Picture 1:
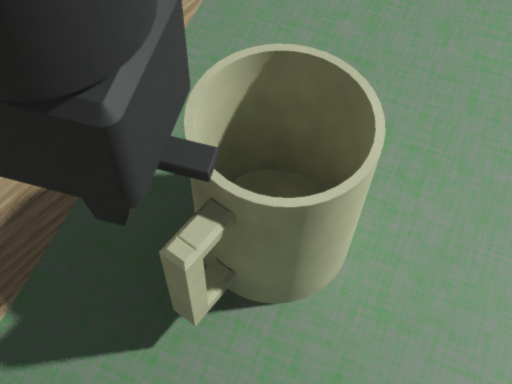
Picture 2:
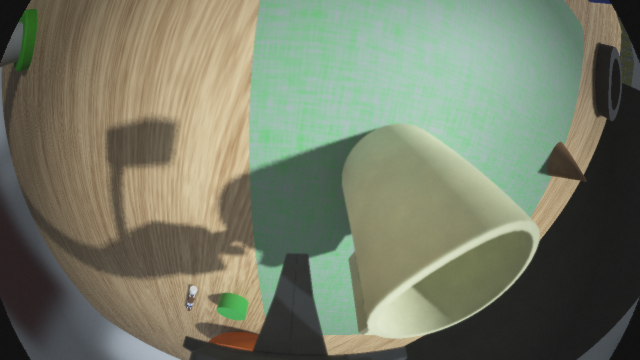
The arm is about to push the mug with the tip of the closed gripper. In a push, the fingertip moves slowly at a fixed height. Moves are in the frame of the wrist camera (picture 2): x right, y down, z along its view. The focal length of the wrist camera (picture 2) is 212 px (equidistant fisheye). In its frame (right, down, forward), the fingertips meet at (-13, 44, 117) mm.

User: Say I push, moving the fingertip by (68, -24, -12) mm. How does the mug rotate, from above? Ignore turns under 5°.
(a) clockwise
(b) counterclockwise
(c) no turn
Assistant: c

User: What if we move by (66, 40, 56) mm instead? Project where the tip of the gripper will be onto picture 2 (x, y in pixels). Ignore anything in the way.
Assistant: (378, 273)
